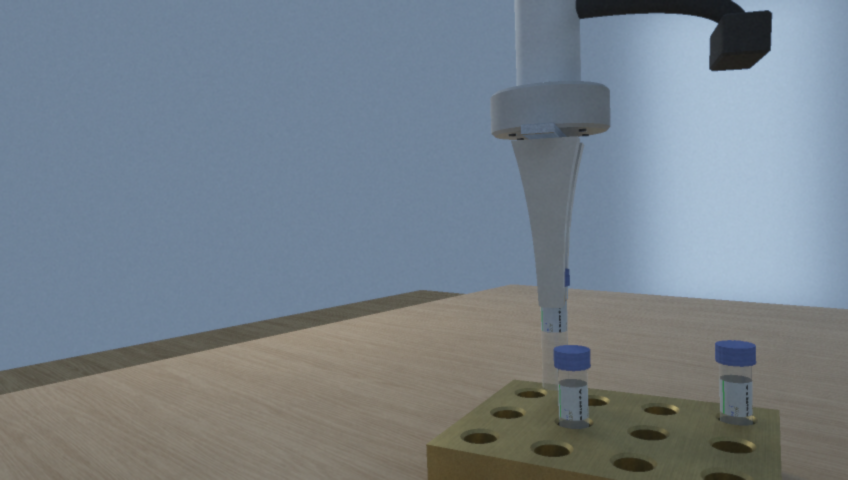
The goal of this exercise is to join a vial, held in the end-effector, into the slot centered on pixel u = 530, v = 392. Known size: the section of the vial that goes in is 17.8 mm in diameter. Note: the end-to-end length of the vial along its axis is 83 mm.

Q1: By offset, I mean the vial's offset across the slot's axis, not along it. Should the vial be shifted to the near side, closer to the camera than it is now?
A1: No
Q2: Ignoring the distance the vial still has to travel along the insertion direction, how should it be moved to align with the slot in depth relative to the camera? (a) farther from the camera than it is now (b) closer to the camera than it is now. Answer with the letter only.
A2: a
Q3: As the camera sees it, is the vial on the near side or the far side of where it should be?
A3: the near side
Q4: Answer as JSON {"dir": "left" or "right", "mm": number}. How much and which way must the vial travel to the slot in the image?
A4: {"dir": "left", "mm": 17}
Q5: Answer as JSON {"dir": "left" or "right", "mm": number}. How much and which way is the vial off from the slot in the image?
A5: {"dir": "right", "mm": 17}
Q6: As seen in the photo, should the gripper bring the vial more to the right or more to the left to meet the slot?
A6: It should bring it more to the left.
